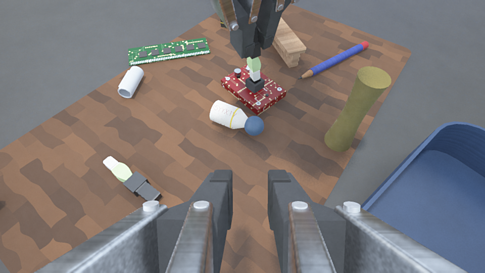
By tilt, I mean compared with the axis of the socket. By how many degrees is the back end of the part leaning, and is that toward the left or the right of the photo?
8°, toward the left.
